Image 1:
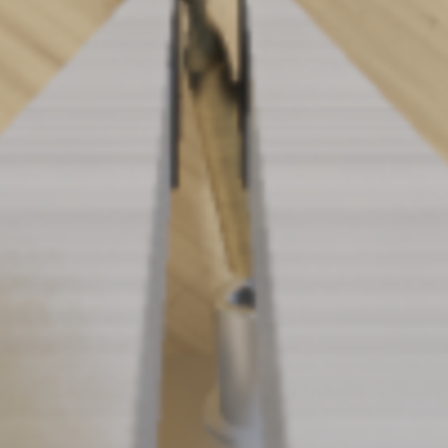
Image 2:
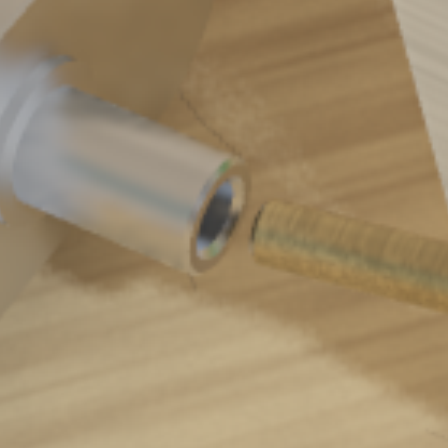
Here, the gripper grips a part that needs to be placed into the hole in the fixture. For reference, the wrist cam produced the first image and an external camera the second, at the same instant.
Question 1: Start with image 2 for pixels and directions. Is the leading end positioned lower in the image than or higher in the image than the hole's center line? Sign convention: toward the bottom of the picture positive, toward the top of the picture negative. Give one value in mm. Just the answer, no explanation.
0
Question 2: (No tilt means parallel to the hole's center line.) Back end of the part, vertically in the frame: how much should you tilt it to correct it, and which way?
8°, down
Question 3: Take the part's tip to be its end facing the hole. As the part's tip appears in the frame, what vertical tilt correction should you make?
Tip tilted up
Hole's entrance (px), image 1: (253, 292)
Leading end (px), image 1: (251, 268)
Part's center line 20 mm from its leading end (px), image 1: (218, 110)
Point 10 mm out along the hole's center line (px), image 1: (249, 213)
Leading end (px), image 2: (261, 230)
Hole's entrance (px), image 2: (220, 218)
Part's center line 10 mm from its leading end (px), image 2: (388, 262)
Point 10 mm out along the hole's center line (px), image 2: (338, 268)
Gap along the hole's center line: 3 mm
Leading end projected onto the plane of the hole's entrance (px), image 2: (220, 212)
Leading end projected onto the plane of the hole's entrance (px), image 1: (252, 295)
